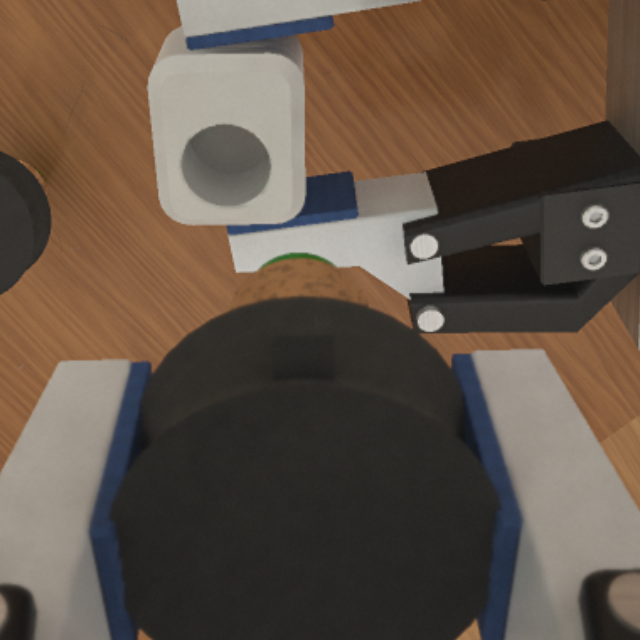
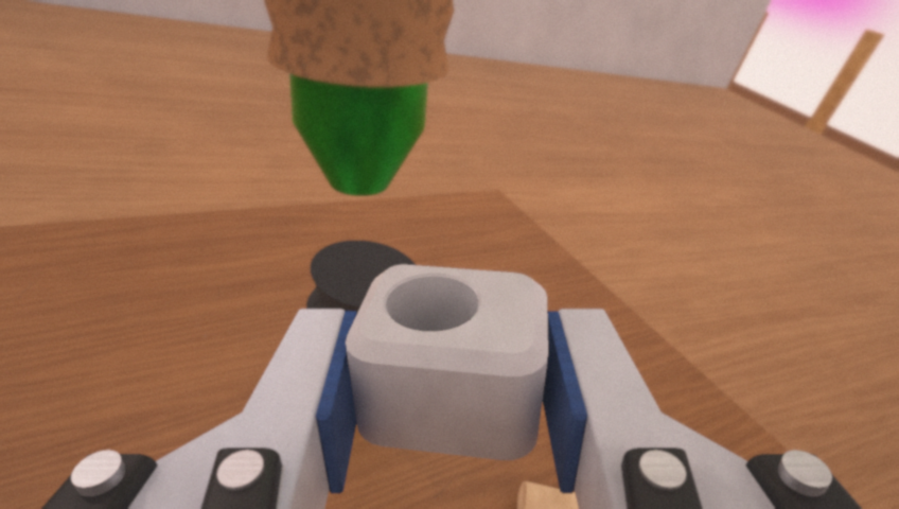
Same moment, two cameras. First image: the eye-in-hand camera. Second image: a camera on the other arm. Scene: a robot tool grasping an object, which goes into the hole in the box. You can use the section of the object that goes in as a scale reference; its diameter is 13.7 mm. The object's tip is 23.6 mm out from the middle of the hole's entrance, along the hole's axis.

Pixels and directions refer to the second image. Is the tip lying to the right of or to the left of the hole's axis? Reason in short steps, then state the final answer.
Tip at (359, 183), hole at (432, 300)
Gap along the axis ≈ 23.6 mm
Pushed straight in, it lands at (375, 343)
Its miss has a component of 59.4 px left
Scale that way ≈ 7.0 px/mm
Offset = 59.4 / 7.0 = 8.5 mm
Answer: Left
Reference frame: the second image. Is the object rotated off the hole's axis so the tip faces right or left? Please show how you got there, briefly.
Tip at (359, 183)
10 mm back along its center line: (360, 93)
If it were straight, that would be at (350, 93)
The difference has a component of 9.8 px right
At about 9.85 px/mm, that's 9.8 / 9.85 = 1.0 mm
Its back end leans asin(1.0 / 10) = 6° that way, so its tip points left
Answer: Left
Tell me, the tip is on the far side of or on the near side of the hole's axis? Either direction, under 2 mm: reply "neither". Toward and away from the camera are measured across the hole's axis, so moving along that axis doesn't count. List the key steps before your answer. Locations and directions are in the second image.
The second image: tip at (359, 183), hole at (432, 300)
The first image: tip at (297, 277), hole at (226, 167)
Let g be the gap along the axis, d the offset away from the second image's camera, and s the offset to the right in the second image
s ≈ -8.5 mm
In the second image it looks 13.3 mm out along the axis: 0.81 g + 0.59 d + 0.04 s = 13.3
In the first image it looks 11.9 mm across the axis (right is positive): -0.91 d - 0.42 s = 11.9
Solving: g = 23.5 mm, d = -9.2 mm
Answer: Near side
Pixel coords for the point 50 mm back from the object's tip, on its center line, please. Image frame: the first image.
(305, 536)
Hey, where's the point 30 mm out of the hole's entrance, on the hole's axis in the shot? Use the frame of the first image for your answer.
(211, 264)
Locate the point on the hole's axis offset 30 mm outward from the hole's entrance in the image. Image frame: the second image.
(427, 101)
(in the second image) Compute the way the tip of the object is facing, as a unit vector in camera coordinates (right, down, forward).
[-0.10, 0.84, 0.54]
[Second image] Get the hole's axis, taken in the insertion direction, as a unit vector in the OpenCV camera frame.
[0.00, 0.85, 0.52]
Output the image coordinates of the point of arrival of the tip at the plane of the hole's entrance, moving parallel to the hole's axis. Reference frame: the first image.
(296, 200)
